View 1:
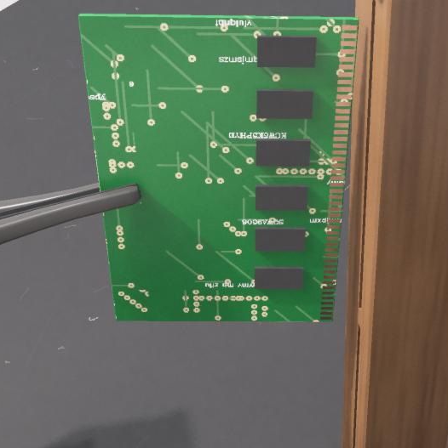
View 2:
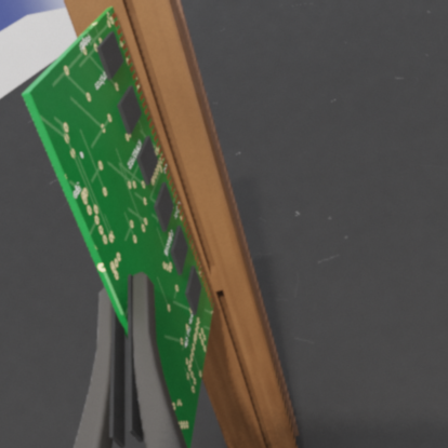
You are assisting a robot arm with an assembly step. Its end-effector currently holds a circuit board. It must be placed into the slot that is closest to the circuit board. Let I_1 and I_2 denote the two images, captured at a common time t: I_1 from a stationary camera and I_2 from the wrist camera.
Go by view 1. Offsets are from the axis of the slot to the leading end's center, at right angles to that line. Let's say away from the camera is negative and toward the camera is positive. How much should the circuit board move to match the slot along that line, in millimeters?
+6.2 mm

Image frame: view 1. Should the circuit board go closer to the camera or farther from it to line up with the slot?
Closer

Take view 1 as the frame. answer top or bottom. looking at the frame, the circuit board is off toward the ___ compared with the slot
bottom

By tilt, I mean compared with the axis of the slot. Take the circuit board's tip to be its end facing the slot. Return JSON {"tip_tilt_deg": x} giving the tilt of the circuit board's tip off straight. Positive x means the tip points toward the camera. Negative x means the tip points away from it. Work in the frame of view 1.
{"tip_tilt_deg": 6}

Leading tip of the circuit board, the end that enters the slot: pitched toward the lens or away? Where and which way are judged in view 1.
Toward the lens

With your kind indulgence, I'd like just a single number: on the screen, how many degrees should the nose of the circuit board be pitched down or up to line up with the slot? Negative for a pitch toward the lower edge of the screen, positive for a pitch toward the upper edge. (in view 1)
+8°

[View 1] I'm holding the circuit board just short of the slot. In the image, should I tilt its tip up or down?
Up
